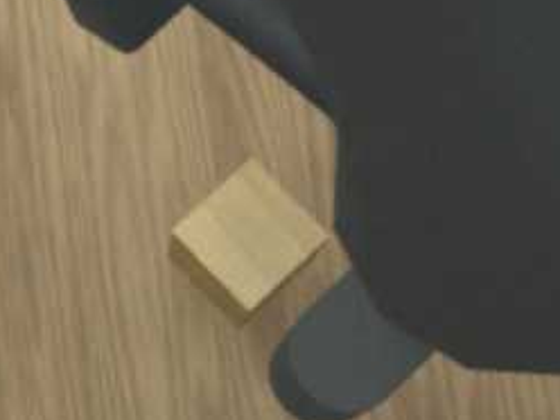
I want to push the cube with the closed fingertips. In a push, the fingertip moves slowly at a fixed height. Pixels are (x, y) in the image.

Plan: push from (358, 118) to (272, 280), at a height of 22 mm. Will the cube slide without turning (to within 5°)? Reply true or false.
false
